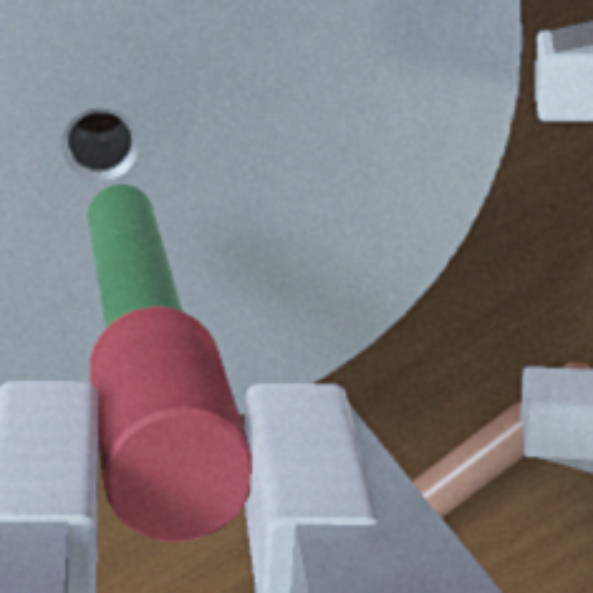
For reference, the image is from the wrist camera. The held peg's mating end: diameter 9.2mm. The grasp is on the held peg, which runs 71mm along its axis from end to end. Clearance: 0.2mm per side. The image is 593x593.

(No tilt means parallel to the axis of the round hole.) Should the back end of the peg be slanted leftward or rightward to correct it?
It should be slanted leftward.

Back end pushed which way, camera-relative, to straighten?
Away from the camera.

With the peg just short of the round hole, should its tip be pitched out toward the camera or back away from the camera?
Out toward the camera

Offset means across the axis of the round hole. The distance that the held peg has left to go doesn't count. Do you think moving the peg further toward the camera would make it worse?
No

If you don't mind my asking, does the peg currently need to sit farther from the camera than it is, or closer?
closer

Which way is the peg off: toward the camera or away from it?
Away from the camera, 4.3 mm.

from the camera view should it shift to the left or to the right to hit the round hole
to the left

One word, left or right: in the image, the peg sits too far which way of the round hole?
right

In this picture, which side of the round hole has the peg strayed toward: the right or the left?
It has strayed toward the right.
